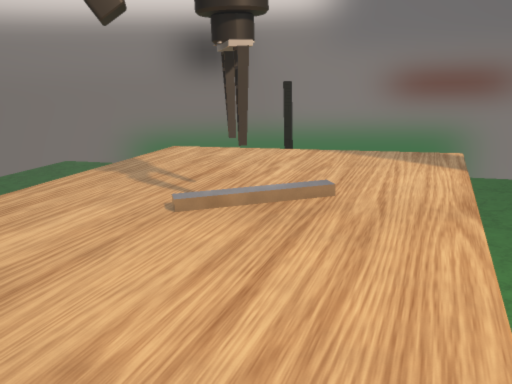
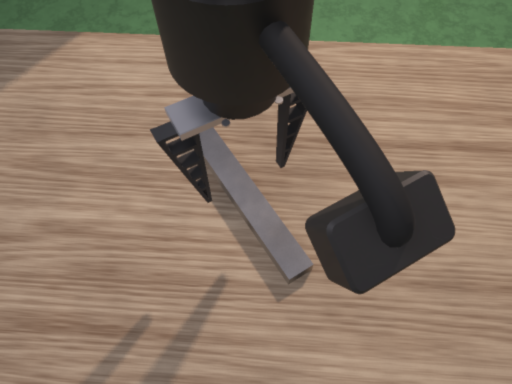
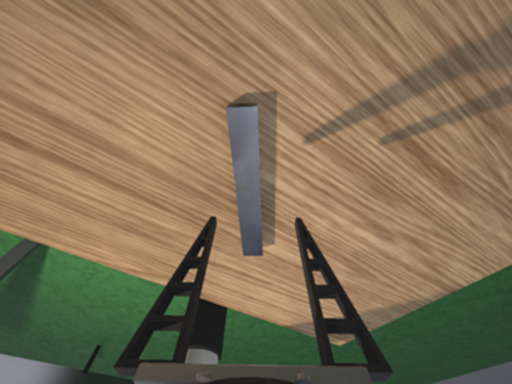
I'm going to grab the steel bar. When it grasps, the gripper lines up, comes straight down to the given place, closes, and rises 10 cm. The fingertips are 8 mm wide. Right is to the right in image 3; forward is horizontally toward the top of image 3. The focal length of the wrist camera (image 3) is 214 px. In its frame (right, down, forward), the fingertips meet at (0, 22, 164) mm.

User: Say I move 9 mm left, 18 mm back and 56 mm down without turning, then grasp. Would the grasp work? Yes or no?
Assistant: Yes

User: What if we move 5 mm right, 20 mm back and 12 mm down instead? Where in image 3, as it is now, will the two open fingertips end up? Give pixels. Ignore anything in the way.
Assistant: (227, 228) and (296, 229)

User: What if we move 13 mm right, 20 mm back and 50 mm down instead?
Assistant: (239, 202) and (298, 203)
